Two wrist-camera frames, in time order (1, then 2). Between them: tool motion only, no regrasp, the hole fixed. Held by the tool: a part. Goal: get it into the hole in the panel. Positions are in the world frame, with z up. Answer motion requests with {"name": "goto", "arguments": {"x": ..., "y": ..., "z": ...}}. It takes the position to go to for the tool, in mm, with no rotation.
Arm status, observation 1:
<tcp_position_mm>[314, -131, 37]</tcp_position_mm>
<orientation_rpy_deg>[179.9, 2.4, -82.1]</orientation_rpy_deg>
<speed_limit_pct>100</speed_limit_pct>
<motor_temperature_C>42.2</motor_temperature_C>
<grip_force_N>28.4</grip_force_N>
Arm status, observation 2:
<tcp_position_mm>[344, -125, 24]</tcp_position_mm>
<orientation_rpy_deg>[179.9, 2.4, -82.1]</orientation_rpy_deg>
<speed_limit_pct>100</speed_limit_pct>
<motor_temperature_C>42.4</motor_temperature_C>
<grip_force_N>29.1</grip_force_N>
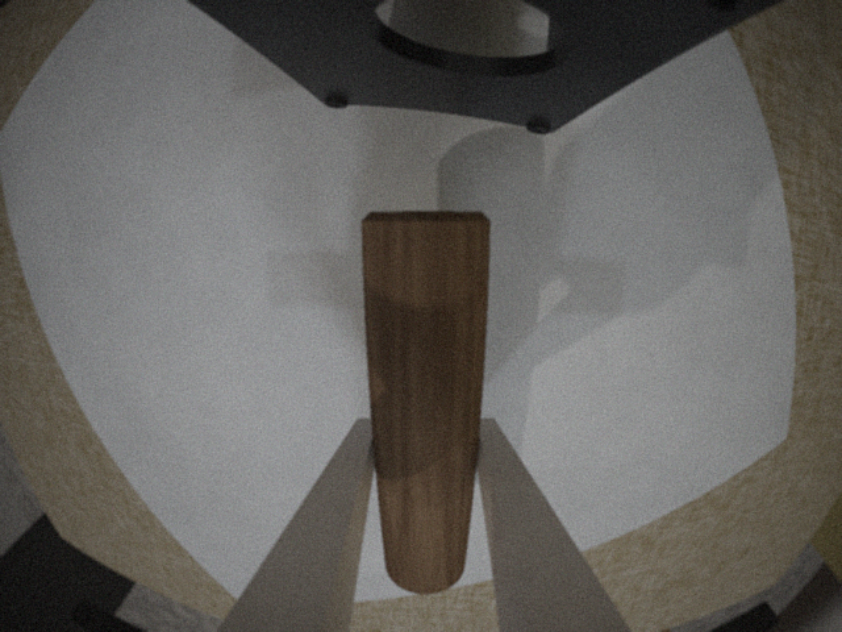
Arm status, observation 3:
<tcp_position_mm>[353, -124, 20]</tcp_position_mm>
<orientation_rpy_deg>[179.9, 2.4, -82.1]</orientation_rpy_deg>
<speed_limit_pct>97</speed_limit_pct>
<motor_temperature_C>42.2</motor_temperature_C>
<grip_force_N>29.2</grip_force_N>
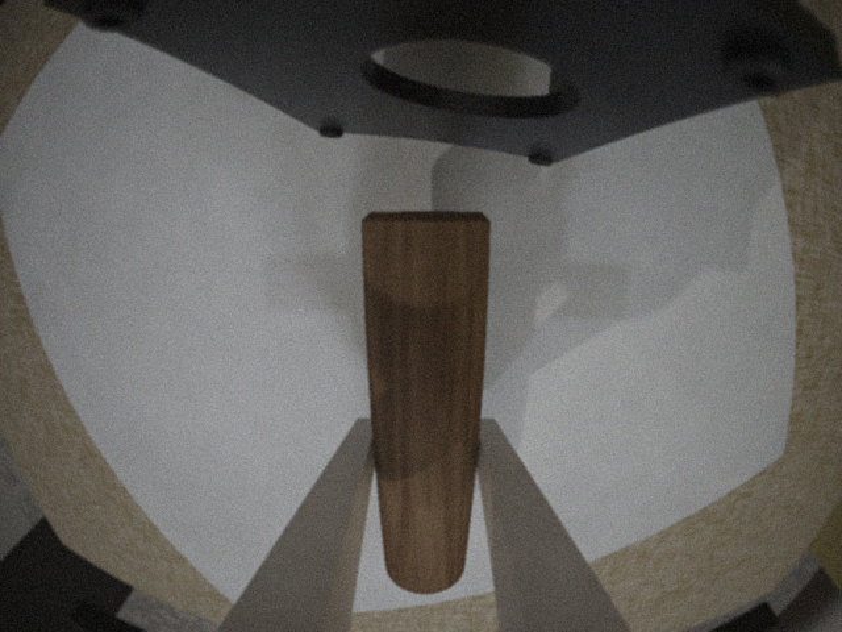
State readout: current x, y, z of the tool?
[353, -124, 20]

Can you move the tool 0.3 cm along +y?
{"name": "goto", "arguments": {"x": 353, "y": -121, "z": 20}}

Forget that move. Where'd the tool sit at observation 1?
[314, -131, 37]
